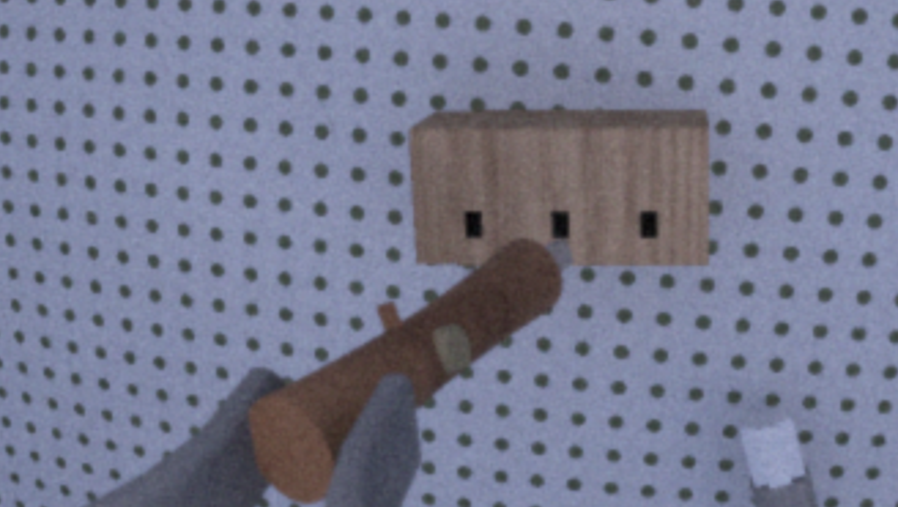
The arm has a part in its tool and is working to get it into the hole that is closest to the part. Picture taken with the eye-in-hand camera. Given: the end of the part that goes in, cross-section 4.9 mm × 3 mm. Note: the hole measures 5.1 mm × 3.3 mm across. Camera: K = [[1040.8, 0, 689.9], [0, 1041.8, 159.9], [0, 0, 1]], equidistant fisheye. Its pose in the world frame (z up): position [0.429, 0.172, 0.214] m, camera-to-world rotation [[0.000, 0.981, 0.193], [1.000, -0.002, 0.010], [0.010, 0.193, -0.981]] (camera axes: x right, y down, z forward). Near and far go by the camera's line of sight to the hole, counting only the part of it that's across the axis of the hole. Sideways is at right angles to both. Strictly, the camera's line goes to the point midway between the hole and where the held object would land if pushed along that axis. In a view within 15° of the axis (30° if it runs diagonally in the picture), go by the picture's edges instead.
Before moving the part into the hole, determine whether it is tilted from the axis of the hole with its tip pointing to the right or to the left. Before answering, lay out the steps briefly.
Tip at [563, 251]
50 mm back along its center line: [432, 346]
If it were straight, that would be at [524, 352]
The difference has a component of 88.7 px to the left
At about 7.17 px/mm, that's 88.7 / 7.17 = 12.4 mm
Its rear end leans asin(12.4 / 50) = 14° that way, so its tip points to the right
So: Right

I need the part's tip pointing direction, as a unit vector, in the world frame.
[0.00, 0.27, -0.96]

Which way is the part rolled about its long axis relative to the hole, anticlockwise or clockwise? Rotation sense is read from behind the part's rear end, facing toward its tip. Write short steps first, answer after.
Across its tip, its midline runs from [559, 239] to [567, 264]
Matched to the hole, that would run from [563, 239] to [563, 264]
So it's rolled about 18° anticlockwise
So: Anticlockwise

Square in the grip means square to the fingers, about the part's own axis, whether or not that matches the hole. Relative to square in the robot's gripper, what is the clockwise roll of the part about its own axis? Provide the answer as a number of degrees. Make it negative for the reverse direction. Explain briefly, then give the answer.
Across its tip, its midline runs from [559, 239] to [567, 264]
Square in the fingers, that would run from [563, 239] to [563, 264]
So it's rolled about 18° anticlockwise
So: -18

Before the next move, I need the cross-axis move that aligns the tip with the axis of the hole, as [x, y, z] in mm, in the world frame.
[-3.2, -1.3, 0.0]

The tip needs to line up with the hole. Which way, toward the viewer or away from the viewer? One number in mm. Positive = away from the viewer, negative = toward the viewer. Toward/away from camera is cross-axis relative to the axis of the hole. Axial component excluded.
-2.4

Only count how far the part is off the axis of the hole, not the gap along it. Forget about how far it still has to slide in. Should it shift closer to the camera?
Yes

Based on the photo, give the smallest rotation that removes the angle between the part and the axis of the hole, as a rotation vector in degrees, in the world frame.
[-16, 0, 0]

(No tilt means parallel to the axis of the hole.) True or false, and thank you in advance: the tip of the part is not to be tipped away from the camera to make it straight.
False

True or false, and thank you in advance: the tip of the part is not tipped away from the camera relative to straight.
True

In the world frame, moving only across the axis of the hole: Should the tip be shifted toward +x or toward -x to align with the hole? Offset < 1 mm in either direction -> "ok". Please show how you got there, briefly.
Move to the right ≈ -2.5 mm, along [0.39, 0.92, 0.00]
Move away from the viewer ≈ -2.4 mm, along [0.92, -0.39, 0.00]
x: -2.5 × 0.39 + -2.4 × 0.92 = -3.2 mm
So: -x

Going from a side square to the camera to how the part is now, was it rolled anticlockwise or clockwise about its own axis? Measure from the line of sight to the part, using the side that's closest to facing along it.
Clockwise

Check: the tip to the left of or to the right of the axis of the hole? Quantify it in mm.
Right, 2.5 mm

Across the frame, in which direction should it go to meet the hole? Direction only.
left
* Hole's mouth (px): [560, 224]
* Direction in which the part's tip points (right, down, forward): [0.26, -0.19, 0.95]
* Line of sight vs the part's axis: 27 degrees
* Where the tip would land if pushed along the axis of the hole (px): [567, 241]
